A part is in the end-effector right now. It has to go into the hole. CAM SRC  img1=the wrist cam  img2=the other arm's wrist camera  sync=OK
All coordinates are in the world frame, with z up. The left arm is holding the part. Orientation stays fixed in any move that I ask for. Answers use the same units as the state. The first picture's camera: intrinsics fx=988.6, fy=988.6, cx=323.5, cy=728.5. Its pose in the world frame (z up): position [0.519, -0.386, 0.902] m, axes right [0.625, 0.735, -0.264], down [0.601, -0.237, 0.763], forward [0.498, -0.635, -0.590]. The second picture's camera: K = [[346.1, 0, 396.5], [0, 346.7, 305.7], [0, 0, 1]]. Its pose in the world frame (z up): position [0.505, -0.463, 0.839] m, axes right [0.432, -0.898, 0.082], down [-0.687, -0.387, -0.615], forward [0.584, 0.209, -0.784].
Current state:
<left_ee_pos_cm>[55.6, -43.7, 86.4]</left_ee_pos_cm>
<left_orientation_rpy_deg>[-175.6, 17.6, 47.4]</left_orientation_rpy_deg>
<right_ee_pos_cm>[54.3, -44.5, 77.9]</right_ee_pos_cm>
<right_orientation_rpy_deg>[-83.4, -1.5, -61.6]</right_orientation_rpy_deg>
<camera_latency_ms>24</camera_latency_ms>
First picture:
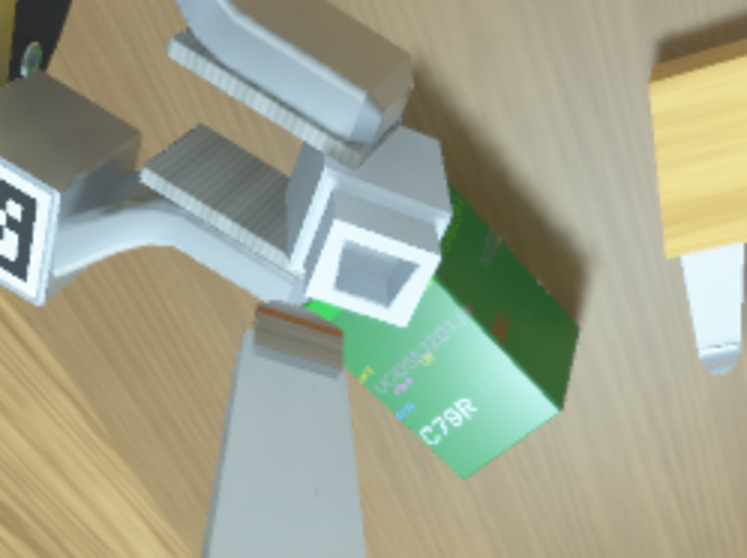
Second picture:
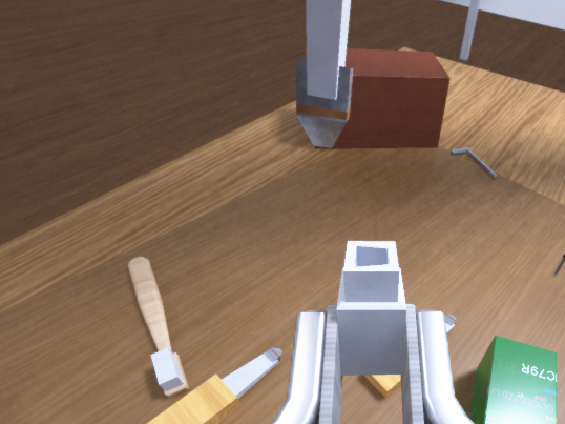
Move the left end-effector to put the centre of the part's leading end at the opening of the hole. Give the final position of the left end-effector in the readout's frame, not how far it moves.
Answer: [56.4, -44.0, 84.1]
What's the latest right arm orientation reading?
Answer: [-83.4, -1.5, -61.6]
